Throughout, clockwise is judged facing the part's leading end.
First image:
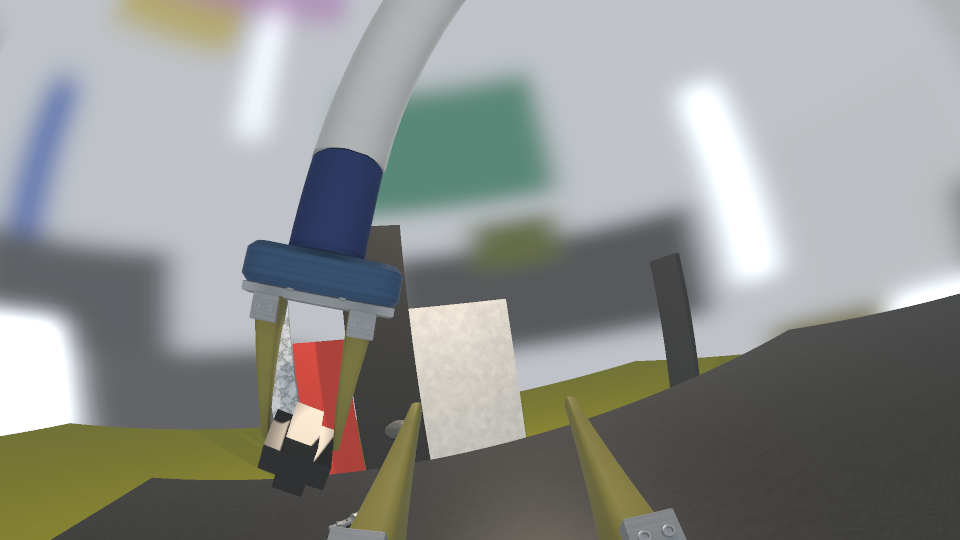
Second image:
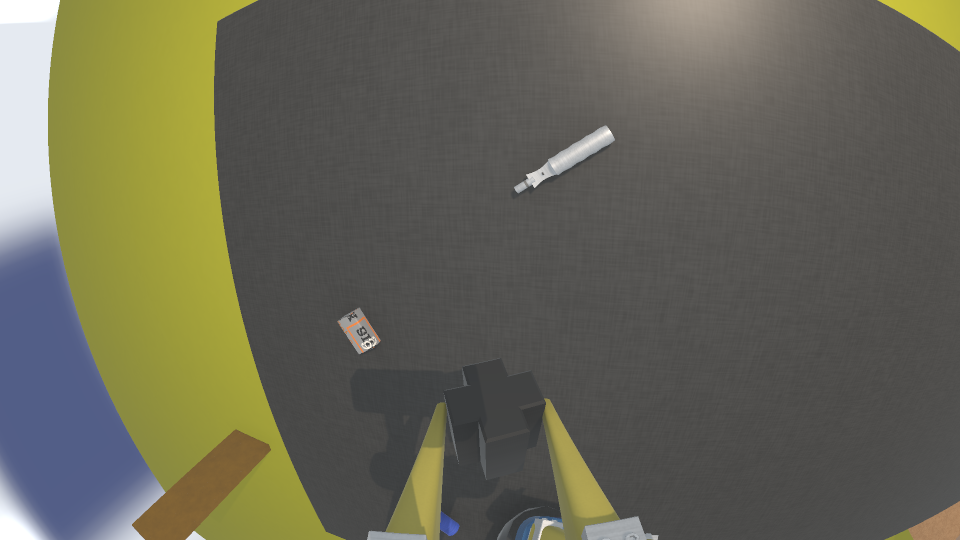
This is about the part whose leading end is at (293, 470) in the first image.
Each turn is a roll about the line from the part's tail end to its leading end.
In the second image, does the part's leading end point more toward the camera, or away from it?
Away
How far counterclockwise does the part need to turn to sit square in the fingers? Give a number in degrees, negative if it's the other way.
13
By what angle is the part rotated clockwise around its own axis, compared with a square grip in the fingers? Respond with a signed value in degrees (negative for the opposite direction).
13
